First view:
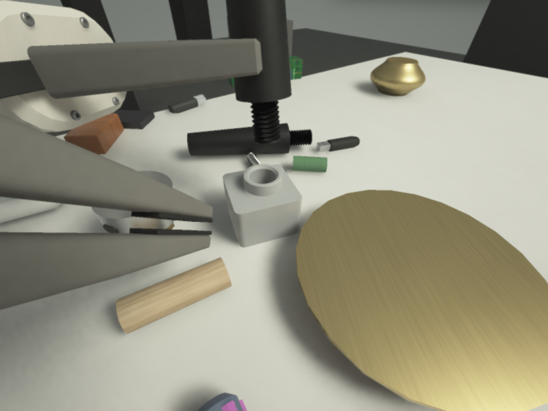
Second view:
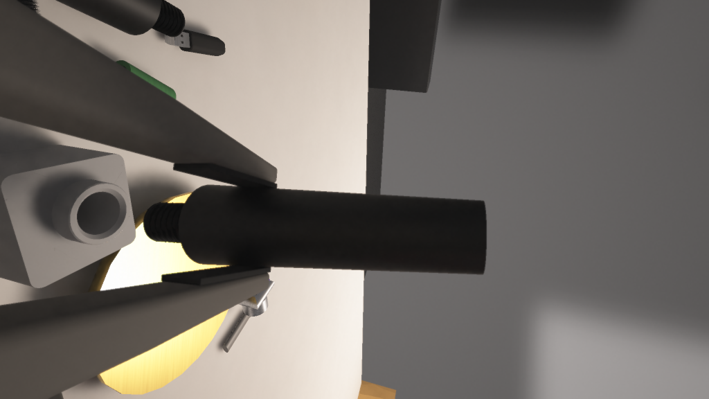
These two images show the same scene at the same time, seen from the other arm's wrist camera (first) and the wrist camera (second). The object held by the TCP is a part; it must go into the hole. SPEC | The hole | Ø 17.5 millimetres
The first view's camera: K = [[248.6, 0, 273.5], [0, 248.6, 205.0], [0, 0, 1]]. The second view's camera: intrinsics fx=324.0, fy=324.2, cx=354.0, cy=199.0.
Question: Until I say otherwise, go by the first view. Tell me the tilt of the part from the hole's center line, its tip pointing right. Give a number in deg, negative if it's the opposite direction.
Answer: 4.0
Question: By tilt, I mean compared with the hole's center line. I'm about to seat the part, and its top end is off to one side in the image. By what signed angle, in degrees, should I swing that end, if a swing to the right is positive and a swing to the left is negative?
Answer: 4.0°
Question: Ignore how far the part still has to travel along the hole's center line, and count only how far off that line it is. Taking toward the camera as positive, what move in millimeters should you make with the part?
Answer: 0.7 mm
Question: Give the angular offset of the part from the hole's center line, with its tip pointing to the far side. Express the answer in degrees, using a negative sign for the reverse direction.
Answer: -8.4
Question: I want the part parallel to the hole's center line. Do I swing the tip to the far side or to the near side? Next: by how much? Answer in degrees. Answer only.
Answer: far side, 8.4°
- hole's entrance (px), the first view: x=262, y=174
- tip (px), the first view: x=267, y=140
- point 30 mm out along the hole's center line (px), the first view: x=261, y=130
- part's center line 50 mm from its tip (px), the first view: x=258, y=37
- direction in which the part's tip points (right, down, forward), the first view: [0.07, 0.83, 0.56]
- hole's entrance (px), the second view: x=103, y=213
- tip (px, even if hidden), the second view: x=159, y=221
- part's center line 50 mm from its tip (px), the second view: x=272, y=227
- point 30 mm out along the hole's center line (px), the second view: x=166, y=227
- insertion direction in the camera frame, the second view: [-0.96, -0.16, 0.21]
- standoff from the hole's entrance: 23.7 mm
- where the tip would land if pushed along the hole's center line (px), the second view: x=111, y=211
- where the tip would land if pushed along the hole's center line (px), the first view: x=267, y=173
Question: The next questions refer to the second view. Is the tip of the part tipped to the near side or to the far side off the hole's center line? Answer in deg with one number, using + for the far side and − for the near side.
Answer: 6.0
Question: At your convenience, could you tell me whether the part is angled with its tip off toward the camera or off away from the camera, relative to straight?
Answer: Away
